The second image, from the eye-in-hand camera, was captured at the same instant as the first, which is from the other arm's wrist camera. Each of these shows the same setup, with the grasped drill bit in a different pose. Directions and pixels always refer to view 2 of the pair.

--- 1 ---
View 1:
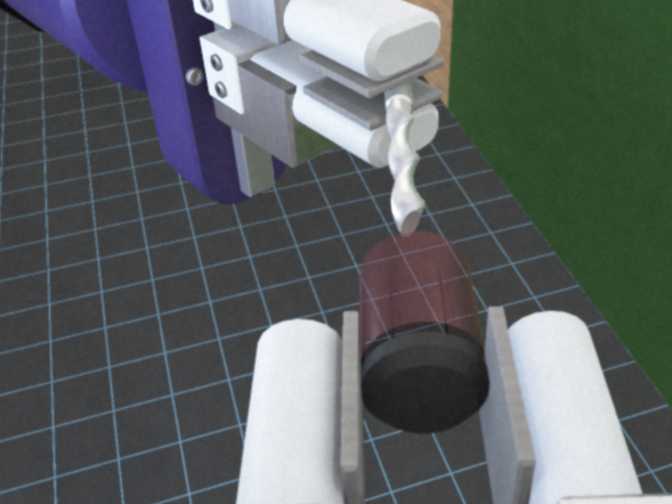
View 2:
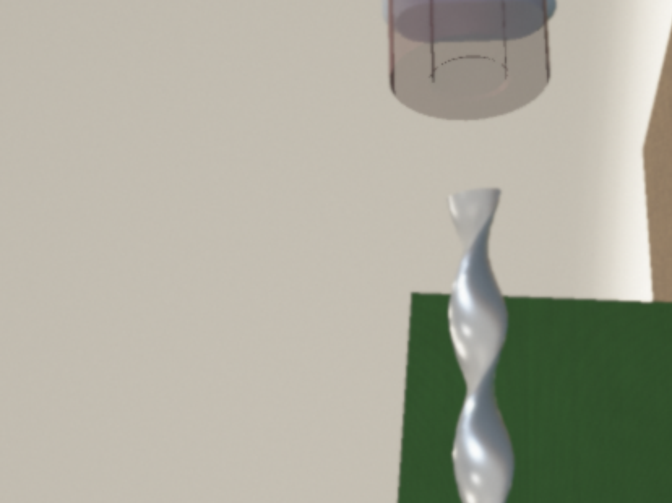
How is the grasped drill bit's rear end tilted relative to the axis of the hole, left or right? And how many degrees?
0.0°
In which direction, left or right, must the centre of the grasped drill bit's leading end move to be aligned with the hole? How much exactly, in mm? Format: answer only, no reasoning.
0.0 mm
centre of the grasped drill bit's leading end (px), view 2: (473, 195)
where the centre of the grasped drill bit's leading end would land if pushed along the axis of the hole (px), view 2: (469, 80)
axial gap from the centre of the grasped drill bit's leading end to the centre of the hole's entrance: 13.6 mm

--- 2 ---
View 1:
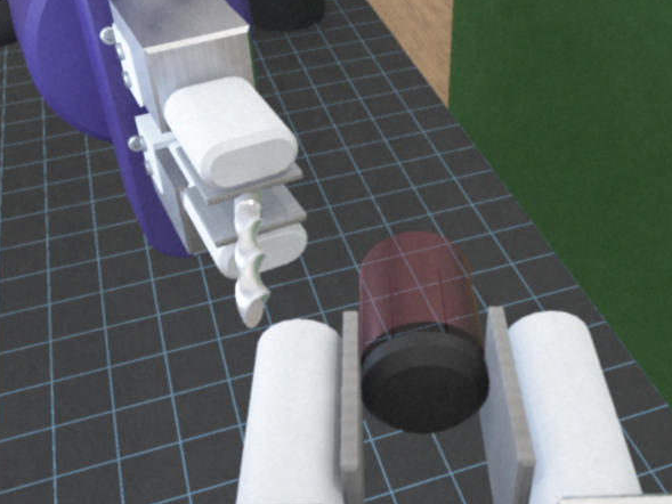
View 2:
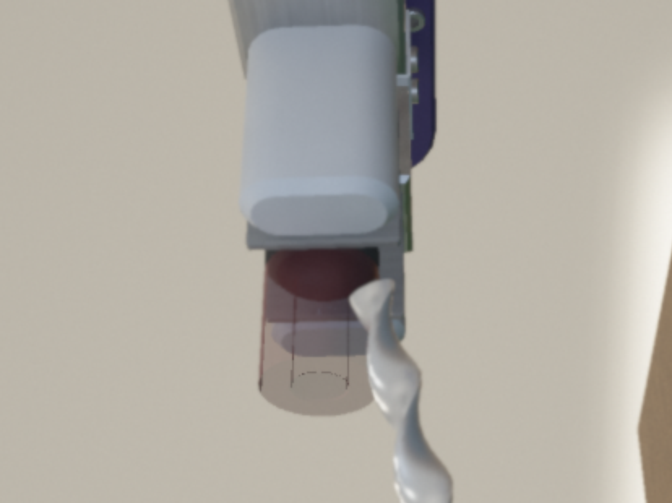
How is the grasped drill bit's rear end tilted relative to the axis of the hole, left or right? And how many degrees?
right, 10.7°
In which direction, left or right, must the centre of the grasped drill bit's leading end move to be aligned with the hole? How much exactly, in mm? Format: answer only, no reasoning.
left, 6.8 mm
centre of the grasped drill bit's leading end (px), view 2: (372, 291)
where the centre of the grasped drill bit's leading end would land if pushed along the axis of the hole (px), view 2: (371, 277)
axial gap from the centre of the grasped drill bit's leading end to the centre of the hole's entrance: 2.0 mm

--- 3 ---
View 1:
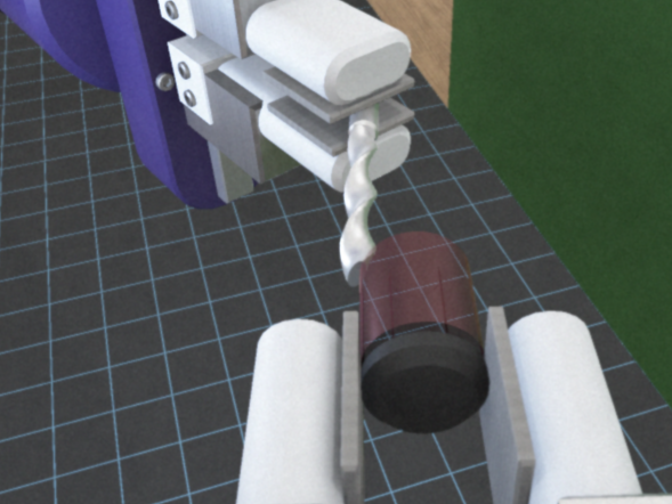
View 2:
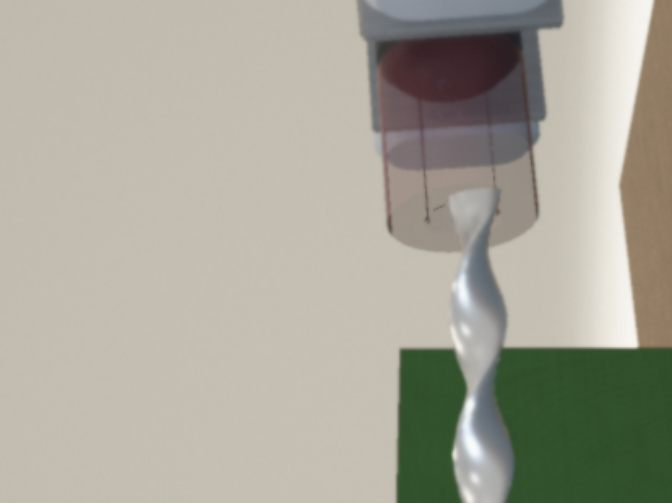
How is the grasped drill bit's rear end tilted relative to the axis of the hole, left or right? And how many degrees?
left, 2.6°
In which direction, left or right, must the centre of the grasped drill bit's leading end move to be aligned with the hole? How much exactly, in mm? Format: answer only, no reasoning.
left, 1.4 mm
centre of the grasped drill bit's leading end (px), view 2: (473, 195)
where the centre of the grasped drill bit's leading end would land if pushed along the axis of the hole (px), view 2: (472, 181)
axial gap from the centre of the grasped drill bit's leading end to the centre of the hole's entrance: 1.6 mm

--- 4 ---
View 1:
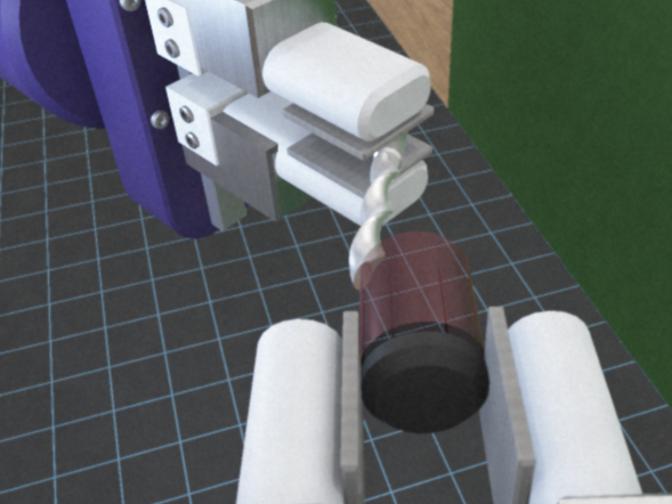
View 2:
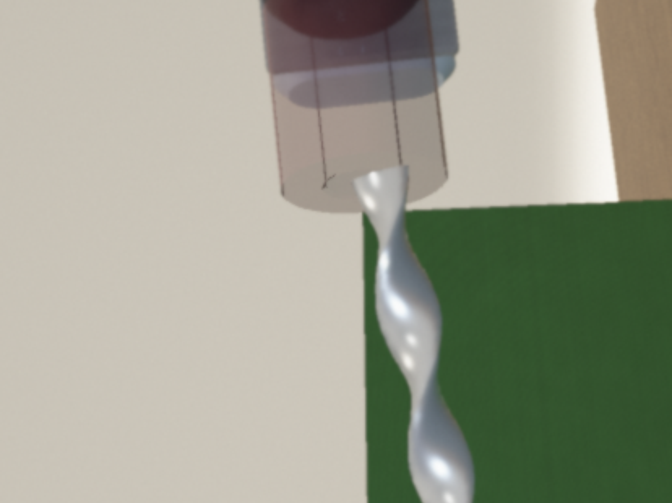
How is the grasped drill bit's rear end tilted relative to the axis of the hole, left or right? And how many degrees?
right, 5.8°
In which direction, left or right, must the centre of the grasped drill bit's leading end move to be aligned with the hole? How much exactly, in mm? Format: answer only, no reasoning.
left, 1.6 mm
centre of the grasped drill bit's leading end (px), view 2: (379, 174)
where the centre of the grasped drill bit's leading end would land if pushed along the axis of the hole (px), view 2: (377, 153)
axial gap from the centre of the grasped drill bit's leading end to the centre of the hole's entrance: 2.1 mm
